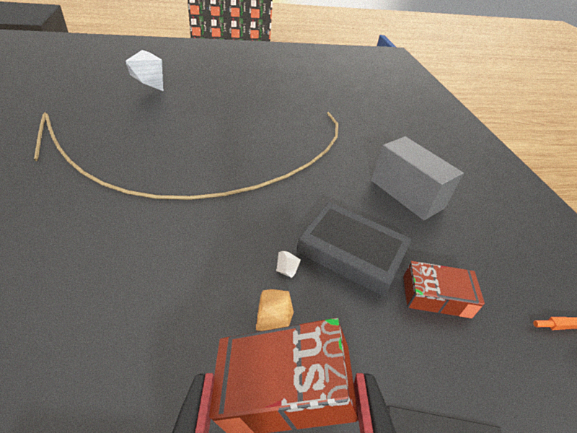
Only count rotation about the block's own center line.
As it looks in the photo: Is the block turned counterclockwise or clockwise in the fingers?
counterclockwise
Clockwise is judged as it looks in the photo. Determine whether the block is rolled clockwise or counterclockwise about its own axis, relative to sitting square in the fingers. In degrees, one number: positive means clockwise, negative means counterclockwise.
-17
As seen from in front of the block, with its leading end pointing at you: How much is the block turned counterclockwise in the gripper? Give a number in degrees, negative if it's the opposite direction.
-17
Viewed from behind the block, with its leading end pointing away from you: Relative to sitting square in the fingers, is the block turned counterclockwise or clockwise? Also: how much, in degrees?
17° counterclockwise
